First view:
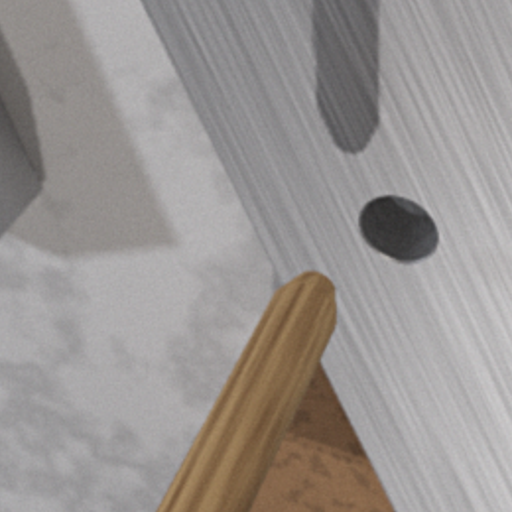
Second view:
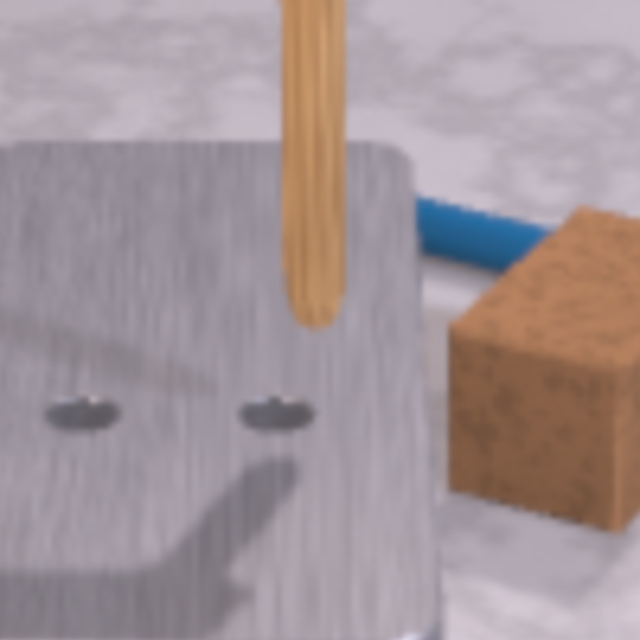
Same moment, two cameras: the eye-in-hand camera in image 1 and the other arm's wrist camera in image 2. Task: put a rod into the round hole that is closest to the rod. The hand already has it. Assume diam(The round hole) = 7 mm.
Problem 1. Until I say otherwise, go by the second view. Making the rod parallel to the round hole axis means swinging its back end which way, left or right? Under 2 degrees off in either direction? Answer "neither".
neither
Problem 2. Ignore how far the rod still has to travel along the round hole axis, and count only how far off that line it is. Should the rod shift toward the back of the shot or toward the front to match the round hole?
Toward the back
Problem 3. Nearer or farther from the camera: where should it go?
farther
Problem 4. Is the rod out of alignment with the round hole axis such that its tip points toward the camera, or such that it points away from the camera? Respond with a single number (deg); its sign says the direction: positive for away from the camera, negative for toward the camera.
-1
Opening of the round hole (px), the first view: (398, 230)
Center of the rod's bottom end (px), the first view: (315, 287)
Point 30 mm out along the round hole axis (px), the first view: (288, 459)
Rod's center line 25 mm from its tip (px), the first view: (208, 500)
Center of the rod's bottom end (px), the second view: (315, 320)
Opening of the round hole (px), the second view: (276, 413)
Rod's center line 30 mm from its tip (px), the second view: (312, 15)
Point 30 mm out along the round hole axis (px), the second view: (273, 120)
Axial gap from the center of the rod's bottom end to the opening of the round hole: 10.8 mm
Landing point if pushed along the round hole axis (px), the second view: (315, 424)
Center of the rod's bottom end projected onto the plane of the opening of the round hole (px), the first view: (353, 217)
